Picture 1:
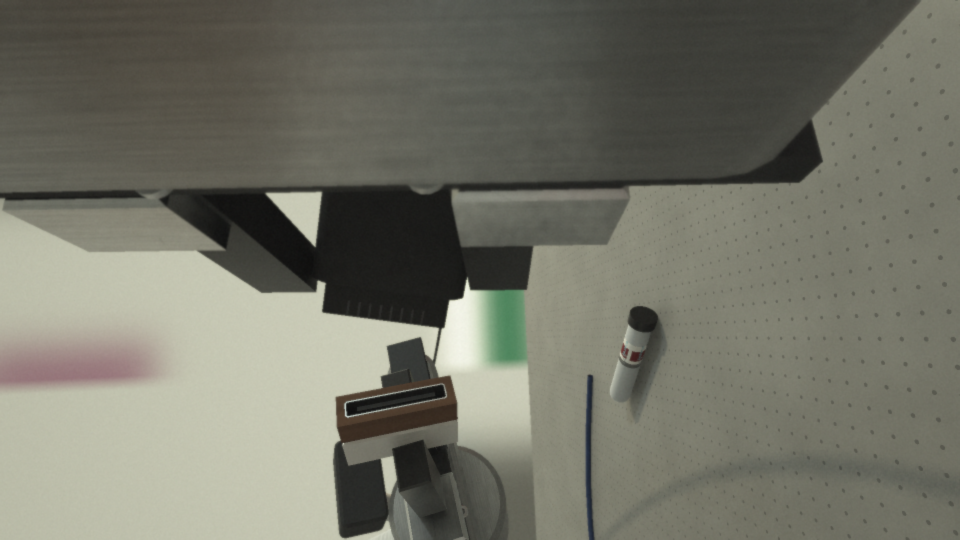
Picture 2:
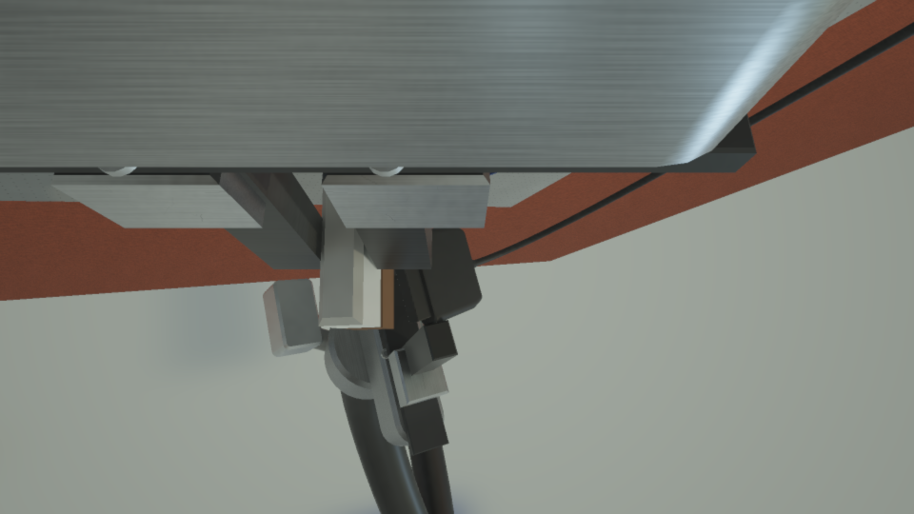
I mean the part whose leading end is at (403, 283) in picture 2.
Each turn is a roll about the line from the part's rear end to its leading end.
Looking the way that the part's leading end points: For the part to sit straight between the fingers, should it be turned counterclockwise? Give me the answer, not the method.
no

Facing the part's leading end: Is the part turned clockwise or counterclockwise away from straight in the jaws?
clockwise

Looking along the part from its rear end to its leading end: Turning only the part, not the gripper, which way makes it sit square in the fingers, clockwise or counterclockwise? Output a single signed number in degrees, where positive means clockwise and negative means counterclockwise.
10
